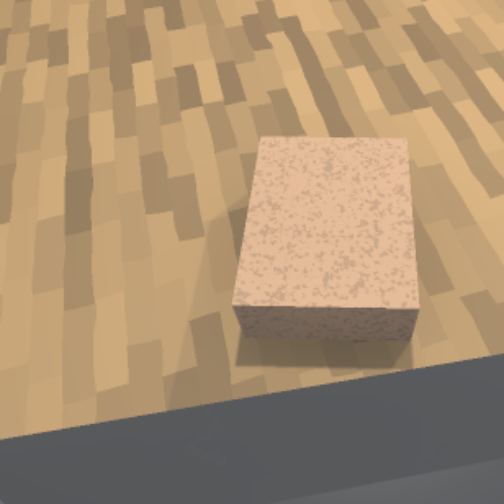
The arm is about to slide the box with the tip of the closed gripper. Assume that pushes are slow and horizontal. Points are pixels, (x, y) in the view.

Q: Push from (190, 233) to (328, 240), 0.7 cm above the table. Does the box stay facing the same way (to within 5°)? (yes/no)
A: yes
